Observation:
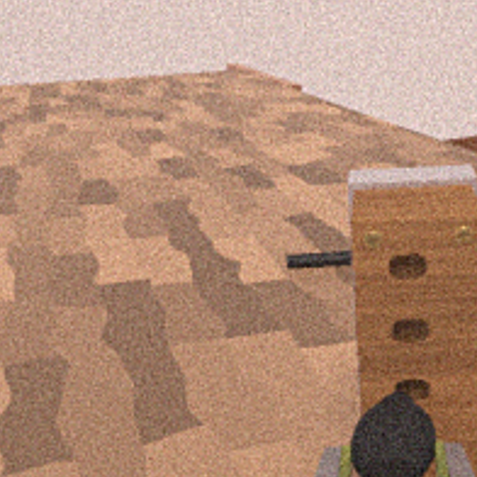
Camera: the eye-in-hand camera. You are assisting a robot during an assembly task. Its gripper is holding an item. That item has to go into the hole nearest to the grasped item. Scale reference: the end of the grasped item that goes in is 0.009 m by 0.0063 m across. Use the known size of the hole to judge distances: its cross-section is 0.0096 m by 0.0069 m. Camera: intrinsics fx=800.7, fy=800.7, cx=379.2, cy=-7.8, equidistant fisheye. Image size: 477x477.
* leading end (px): (398, 396)

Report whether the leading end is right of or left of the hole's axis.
left

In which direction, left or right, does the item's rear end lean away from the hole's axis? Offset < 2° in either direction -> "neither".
left

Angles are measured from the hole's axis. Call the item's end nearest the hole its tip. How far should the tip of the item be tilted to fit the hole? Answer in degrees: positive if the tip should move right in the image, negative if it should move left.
-4°

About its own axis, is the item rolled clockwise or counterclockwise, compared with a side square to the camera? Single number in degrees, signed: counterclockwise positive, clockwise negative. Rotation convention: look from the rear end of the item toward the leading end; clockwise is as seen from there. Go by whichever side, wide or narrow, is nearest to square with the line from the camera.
+8

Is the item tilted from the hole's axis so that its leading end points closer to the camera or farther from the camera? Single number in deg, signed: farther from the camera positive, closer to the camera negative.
0
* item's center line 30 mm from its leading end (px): (392, 455)
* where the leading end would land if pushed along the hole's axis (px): (397, 392)
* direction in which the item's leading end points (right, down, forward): [0.07, -0.01, 1.00]
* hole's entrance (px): (412, 391)
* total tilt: 4°
